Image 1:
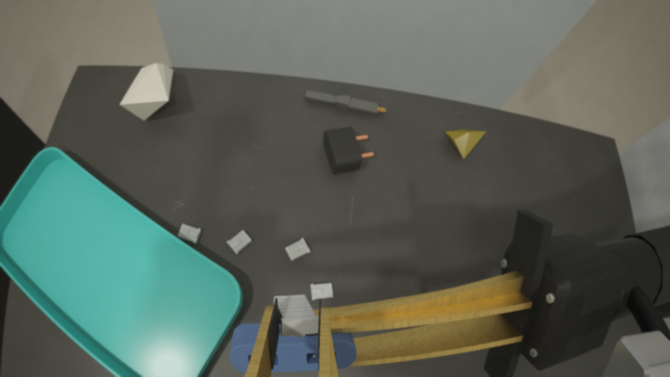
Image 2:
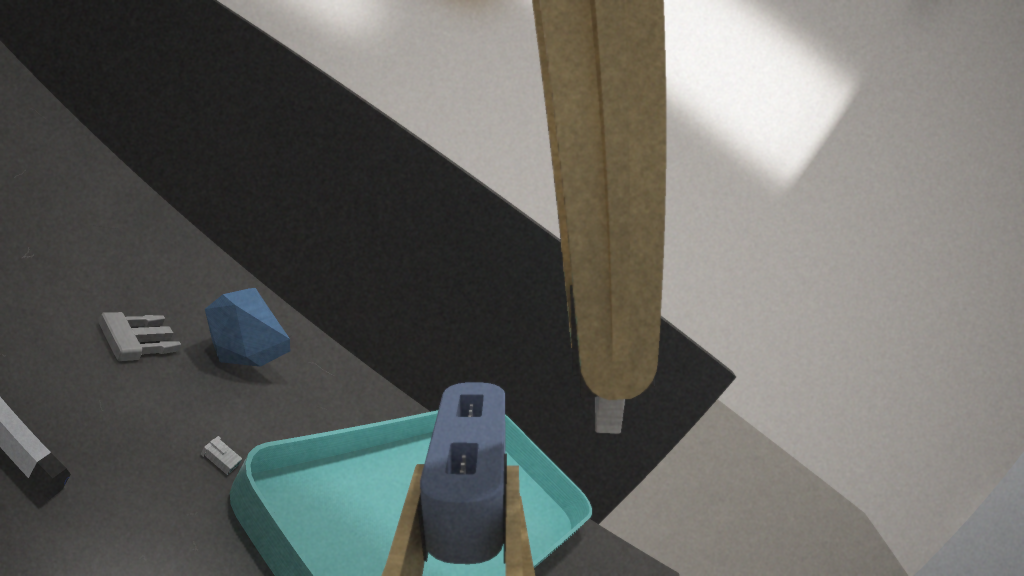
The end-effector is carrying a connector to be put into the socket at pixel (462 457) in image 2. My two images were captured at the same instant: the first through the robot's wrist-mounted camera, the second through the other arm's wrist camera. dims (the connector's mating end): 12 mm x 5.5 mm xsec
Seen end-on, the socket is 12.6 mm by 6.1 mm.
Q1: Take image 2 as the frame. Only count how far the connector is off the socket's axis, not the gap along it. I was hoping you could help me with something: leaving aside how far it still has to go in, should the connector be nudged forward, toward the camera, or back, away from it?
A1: forward
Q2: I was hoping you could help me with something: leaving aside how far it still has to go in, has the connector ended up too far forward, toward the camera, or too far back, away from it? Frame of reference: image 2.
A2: back
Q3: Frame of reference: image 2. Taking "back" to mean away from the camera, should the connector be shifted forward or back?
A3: forward
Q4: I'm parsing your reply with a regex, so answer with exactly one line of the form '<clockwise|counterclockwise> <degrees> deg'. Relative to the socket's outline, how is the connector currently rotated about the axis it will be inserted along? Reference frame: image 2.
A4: clockwise 6 deg
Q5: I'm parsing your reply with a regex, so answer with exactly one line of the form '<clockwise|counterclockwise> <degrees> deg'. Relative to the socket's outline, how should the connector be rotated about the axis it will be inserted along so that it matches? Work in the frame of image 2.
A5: counterclockwise 6 deg
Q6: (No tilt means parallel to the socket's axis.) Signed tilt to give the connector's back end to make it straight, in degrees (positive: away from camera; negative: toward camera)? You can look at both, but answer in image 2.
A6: +12°
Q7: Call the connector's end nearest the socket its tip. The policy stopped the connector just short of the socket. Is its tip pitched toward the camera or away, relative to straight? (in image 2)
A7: Its tip is pitched away from the camera.
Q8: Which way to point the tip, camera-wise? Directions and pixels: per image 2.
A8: Toward the camera.
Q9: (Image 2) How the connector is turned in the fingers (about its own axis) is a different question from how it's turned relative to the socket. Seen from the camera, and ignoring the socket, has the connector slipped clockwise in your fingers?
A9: Yes
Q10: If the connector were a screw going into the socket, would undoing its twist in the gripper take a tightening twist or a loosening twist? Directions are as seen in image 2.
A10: It would take a loosening twist of 6 degrees.
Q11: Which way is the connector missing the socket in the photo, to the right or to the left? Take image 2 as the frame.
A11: It's missing it to the right.
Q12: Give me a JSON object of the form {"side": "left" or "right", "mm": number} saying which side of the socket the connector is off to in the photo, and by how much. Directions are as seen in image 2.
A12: {"side": "right", "mm": 31}
